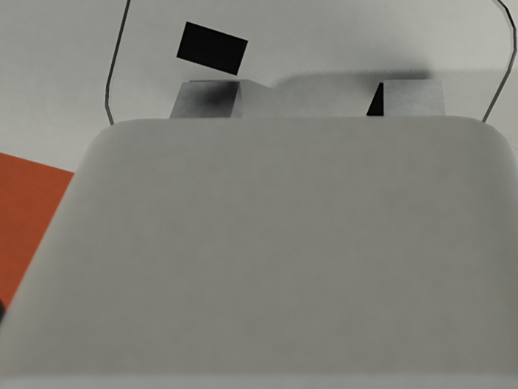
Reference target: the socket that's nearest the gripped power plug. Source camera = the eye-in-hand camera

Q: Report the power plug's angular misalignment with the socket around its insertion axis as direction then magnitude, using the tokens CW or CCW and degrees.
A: CCW 21
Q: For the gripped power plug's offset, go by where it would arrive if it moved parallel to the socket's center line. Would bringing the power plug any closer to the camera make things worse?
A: No
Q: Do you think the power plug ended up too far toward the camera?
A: No
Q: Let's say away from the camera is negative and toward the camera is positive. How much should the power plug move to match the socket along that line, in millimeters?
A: +1 mm
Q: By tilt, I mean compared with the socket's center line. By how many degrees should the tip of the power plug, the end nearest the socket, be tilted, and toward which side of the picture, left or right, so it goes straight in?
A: 2° to the left
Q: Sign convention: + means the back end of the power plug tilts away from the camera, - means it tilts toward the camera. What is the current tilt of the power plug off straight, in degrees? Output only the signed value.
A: +3
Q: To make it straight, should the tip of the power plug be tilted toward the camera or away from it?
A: The tip should be tilted 3° away from the camera.
